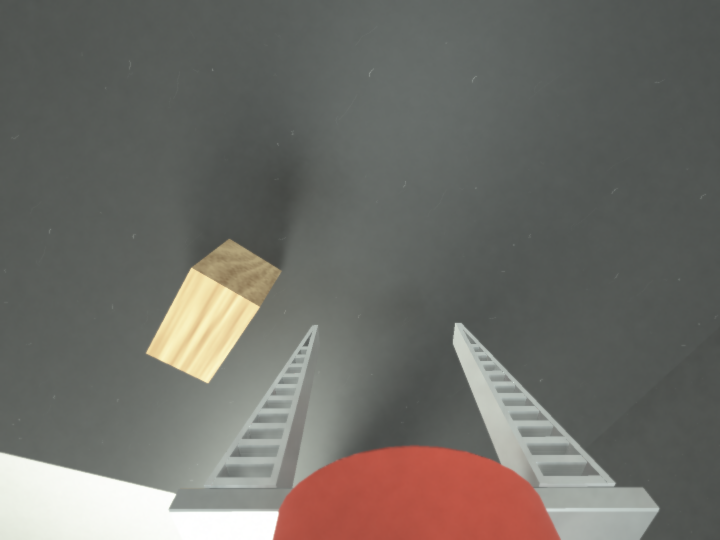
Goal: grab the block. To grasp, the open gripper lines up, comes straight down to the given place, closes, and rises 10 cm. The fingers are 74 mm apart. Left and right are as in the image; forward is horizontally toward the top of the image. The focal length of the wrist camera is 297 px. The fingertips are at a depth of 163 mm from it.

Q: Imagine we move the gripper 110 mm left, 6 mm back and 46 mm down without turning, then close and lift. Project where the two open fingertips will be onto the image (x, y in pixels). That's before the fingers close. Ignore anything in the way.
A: [172, 300] and [276, 299]

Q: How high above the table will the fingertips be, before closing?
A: 36 mm

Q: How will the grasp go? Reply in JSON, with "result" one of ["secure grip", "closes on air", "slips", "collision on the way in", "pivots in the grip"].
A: {"result": "secure grip"}
